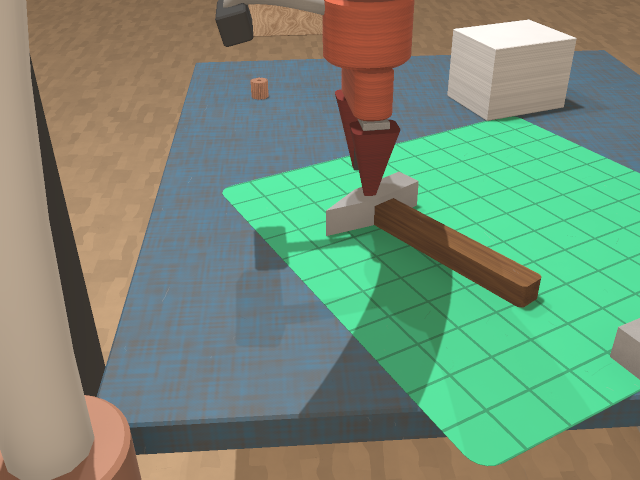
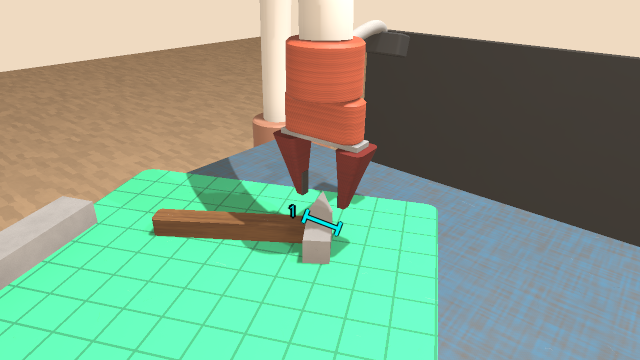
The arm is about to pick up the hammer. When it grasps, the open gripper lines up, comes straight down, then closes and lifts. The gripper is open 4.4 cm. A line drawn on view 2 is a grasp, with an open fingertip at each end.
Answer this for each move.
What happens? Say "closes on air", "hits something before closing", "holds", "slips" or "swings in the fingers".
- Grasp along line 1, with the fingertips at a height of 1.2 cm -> holds
